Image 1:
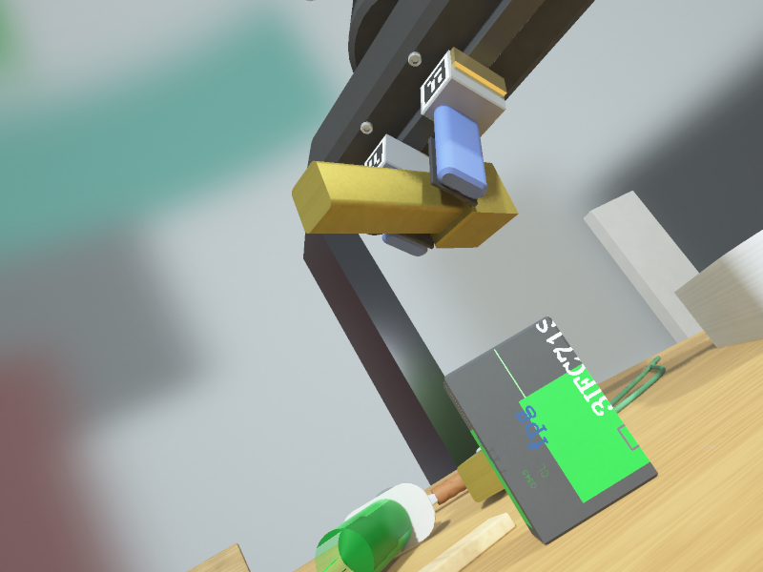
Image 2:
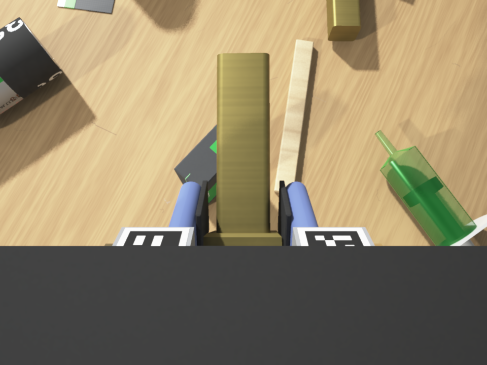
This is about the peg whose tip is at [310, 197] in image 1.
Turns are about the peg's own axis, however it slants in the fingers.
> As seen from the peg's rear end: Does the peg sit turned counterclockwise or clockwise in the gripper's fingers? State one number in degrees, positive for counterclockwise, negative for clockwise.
2.9
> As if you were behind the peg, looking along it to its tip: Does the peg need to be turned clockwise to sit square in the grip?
yes
